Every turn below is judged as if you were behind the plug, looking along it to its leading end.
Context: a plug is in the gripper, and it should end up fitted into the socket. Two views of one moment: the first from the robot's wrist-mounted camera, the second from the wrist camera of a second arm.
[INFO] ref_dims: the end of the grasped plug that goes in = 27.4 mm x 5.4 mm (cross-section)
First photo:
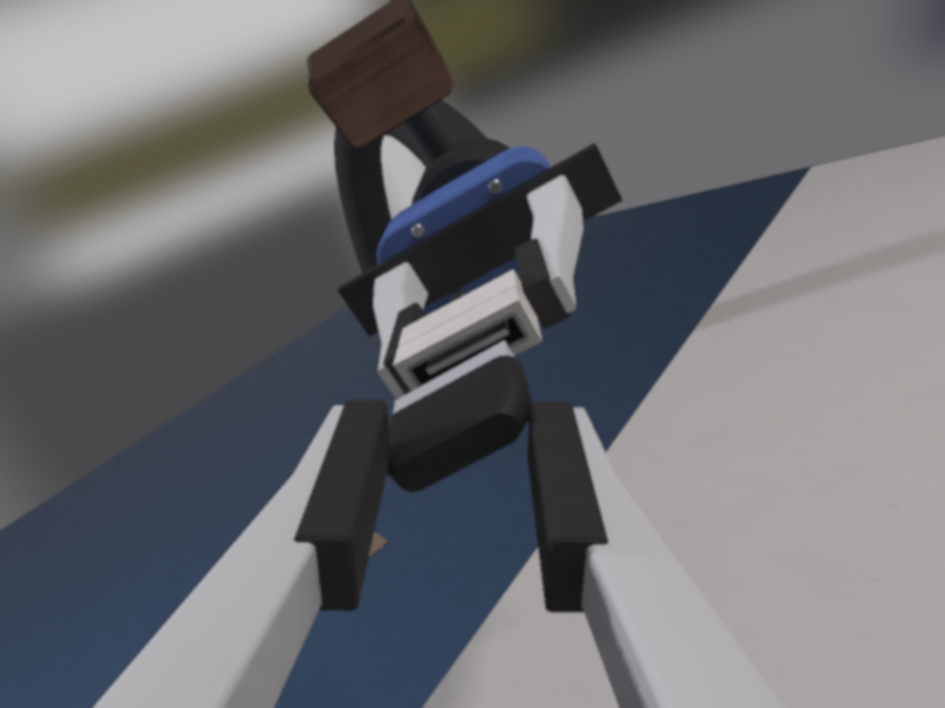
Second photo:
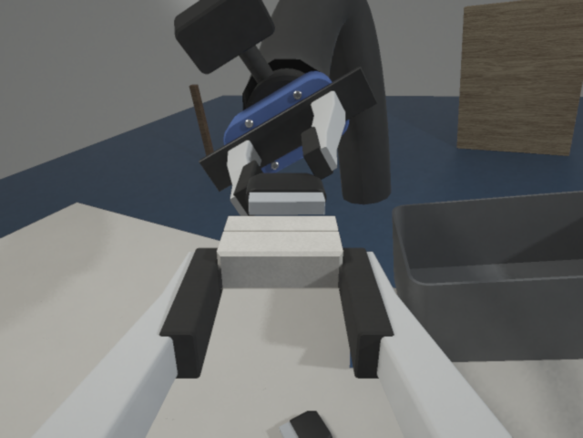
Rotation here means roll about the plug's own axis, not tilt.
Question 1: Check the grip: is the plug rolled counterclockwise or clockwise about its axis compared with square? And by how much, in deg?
31 deg counterclockwise
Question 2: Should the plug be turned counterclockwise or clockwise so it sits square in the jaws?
clockwise
